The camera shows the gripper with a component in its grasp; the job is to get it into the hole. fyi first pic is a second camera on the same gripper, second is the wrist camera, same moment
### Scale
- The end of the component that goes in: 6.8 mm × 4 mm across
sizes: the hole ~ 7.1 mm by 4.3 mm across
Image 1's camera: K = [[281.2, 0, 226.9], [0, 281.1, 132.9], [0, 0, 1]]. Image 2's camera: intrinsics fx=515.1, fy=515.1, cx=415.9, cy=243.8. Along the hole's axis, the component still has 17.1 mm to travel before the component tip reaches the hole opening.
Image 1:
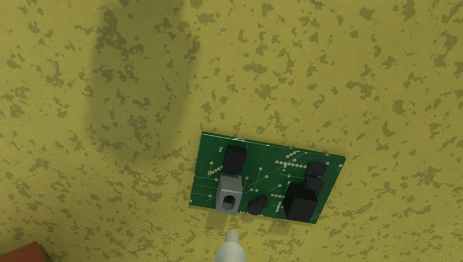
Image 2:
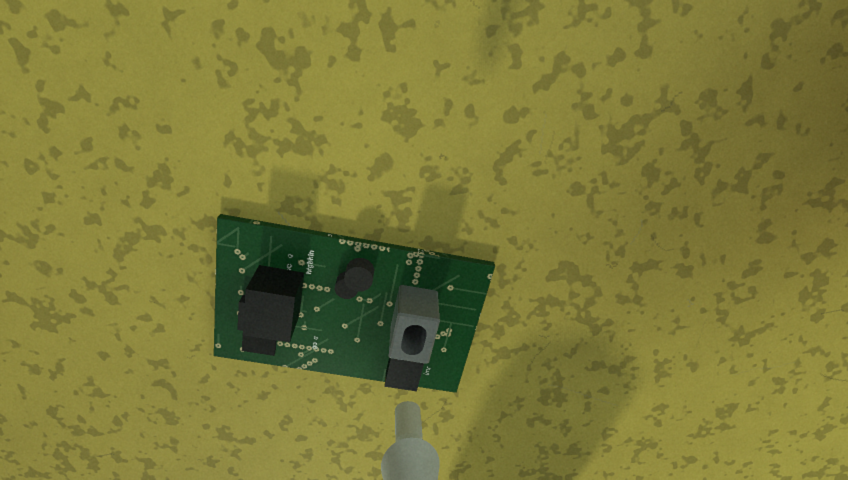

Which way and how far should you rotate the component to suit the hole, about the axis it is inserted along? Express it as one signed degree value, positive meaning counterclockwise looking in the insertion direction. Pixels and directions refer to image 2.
-10.7°

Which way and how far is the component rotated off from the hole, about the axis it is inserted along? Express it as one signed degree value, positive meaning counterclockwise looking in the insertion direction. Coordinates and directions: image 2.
+10.7°

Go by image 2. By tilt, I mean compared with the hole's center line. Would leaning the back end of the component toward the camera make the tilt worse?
No

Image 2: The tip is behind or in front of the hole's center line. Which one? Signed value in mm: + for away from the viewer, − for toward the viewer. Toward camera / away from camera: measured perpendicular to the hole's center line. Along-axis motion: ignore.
+2

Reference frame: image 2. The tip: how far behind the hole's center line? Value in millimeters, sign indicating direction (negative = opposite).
+2

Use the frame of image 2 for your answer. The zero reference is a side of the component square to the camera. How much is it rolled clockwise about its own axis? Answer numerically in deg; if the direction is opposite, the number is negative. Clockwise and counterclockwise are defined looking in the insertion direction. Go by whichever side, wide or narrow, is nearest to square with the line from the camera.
+2.3
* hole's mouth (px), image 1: [228, 203]
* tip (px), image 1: [232, 238]
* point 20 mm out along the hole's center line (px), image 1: [229, 249]
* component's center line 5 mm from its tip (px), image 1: [231, 250]
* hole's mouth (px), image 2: [413, 340]
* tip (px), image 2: [407, 414]
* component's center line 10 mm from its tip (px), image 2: [410, 472]
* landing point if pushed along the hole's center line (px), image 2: [408, 346]
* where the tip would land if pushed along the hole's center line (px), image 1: [231, 199]
